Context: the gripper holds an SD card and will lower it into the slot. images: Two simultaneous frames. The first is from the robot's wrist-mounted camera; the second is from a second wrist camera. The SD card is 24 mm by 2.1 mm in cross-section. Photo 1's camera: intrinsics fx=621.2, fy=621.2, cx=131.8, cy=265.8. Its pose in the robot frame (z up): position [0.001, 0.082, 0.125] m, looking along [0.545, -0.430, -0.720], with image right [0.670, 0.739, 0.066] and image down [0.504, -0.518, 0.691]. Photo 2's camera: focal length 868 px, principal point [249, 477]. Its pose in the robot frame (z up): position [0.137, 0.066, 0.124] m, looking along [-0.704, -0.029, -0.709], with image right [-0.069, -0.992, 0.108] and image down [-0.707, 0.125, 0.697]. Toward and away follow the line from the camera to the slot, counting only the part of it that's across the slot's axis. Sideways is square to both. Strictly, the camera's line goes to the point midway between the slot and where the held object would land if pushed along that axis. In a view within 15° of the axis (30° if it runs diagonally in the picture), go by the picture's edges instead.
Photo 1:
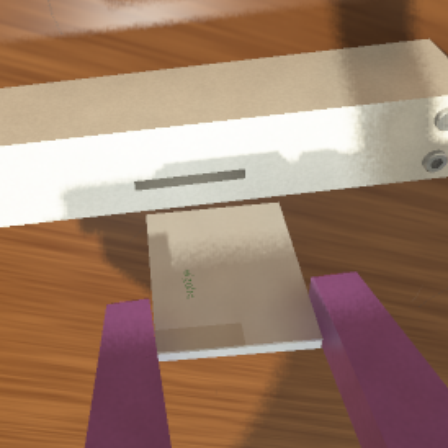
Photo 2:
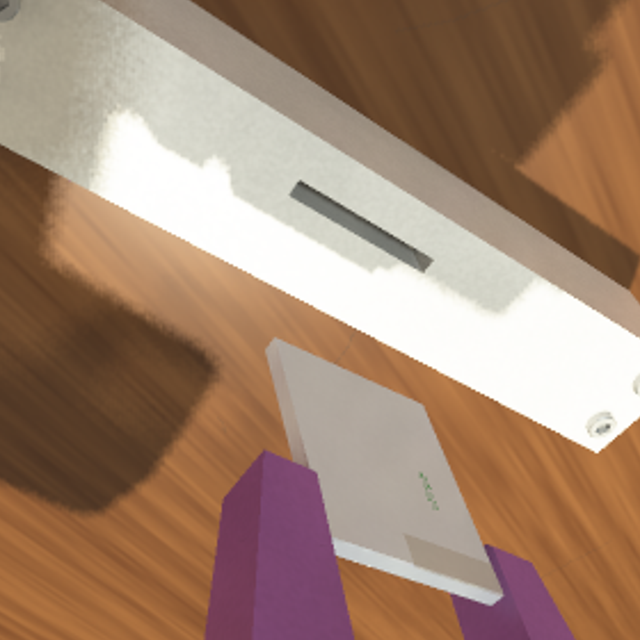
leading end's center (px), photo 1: [212, 212]
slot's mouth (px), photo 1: [189, 179]
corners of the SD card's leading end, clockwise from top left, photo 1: [146, 214], [278, 201], [277, 210], [147, 222]
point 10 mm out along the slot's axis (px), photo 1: [196, 208]
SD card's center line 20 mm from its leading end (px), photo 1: [227, 291]
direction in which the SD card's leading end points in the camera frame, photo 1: [-0.03, -0.69, 0.72]
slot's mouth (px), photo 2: [364, 229]
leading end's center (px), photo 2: [347, 377]
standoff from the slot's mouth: 23.6 mm
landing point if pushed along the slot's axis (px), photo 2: [316, 278]
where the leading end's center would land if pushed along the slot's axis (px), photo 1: [194, 141]

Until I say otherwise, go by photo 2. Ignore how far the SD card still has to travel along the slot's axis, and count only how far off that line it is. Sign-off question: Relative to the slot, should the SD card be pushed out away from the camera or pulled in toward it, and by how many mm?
In toward the camera, 4.8 mm

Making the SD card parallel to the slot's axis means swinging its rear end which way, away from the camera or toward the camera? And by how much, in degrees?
2° toward
